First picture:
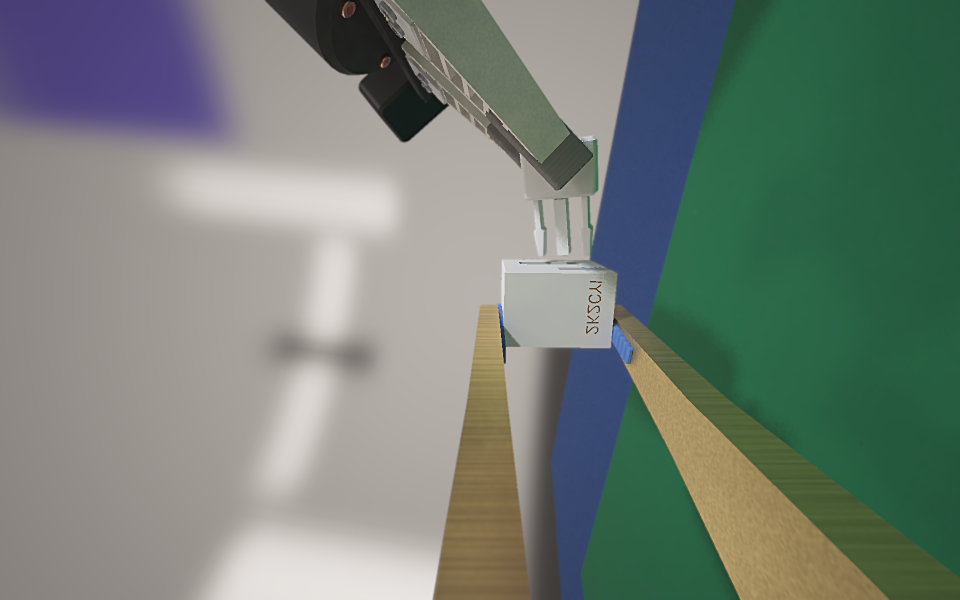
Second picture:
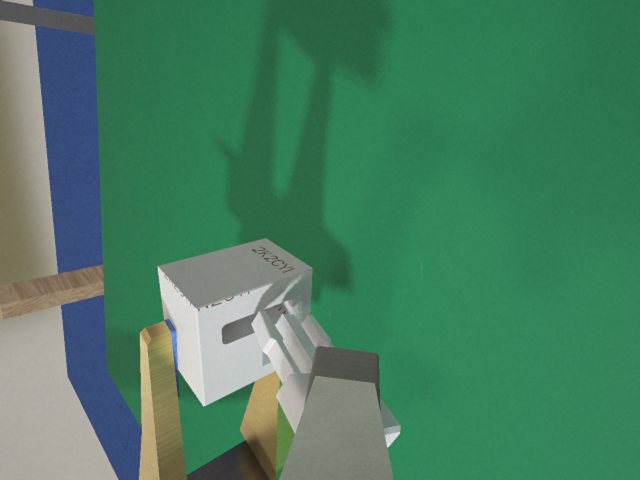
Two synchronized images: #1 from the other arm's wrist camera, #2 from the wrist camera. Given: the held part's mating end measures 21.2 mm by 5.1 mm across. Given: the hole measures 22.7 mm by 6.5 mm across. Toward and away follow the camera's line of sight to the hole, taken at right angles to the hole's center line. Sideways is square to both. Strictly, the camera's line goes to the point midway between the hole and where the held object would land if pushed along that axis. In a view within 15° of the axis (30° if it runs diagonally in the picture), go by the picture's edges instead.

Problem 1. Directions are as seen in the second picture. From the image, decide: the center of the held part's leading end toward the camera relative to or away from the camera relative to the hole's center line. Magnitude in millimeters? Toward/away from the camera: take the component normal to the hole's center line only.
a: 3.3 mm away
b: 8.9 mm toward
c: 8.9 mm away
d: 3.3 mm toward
a

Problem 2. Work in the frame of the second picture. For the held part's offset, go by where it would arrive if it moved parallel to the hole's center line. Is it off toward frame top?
Yes

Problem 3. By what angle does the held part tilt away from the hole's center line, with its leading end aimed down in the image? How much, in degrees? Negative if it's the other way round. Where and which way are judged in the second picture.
-14

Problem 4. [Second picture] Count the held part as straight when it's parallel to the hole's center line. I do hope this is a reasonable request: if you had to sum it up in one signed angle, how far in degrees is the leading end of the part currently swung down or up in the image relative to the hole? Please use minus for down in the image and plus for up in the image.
+14°

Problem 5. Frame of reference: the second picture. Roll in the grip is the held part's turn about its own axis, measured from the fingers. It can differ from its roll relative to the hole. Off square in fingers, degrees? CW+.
+24°

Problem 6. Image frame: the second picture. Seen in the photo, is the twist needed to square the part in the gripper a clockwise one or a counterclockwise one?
It's a counterclockwise twist.

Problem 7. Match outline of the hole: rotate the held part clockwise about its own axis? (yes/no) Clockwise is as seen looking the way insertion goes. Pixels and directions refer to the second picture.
no
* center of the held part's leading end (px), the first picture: [564, 254]
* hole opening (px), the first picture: [549, 263]
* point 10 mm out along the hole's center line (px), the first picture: [550, 236]
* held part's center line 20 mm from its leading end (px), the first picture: [561, 200]
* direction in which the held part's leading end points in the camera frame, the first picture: [0.16, 0.90, 0.41]
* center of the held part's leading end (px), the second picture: [283, 319]
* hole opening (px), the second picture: [259, 321]
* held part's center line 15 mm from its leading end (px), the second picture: [308, 360]
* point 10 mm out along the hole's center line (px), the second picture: [279, 340]
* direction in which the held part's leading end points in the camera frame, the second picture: [-0.48, -0.56, 0.68]
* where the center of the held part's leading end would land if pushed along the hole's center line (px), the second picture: [276, 313]
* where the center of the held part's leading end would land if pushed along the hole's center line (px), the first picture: [564, 263]

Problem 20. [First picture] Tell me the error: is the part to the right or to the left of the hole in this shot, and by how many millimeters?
To the right, 5.6 millimeters

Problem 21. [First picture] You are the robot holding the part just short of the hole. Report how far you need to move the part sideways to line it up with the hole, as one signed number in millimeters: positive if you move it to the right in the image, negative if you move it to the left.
-5.6 mm
